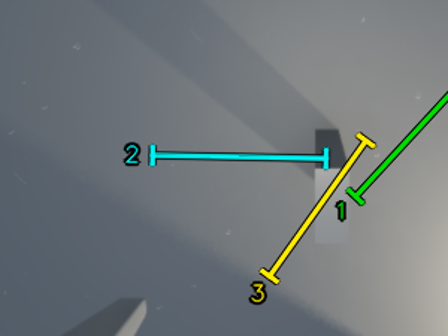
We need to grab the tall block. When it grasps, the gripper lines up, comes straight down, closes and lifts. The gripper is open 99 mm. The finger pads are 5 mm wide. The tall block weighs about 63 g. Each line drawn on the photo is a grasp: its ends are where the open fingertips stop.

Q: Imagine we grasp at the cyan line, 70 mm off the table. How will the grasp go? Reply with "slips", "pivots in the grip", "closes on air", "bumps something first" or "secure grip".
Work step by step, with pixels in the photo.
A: Open fingertips: (152, 155) and (326, 158)
Way in: a finger hits the tall block at (328, 175).
Answer: bumps something first
